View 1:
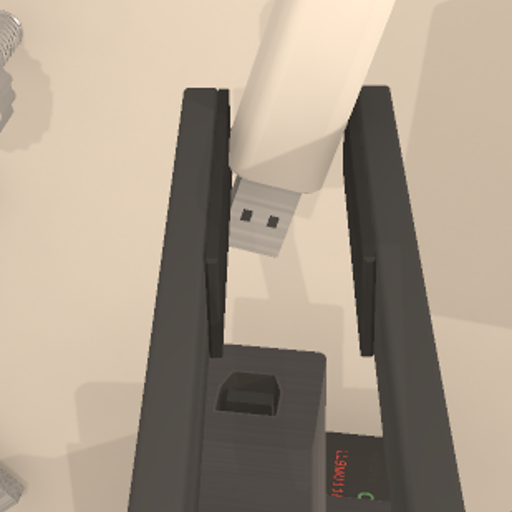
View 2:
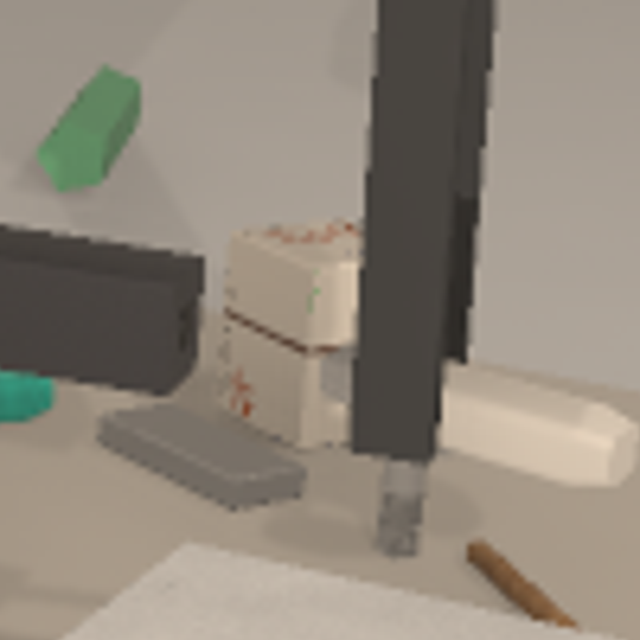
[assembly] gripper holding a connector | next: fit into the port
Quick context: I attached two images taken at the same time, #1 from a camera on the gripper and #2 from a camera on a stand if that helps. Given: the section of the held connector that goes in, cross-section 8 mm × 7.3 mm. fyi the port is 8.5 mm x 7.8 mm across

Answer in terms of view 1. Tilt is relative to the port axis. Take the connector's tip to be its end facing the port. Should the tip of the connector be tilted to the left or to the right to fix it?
The tip should be tilted to the right.
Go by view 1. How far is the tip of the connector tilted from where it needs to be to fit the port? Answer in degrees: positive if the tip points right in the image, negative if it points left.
-18°
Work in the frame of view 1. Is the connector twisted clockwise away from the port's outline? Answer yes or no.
No
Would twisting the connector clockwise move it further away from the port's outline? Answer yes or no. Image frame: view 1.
No
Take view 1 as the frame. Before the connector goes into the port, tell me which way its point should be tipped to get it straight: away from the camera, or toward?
Toward
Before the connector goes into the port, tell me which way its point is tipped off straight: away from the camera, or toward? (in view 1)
Away
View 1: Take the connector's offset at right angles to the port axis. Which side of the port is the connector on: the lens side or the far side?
the far side
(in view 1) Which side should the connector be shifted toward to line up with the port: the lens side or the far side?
the lens side
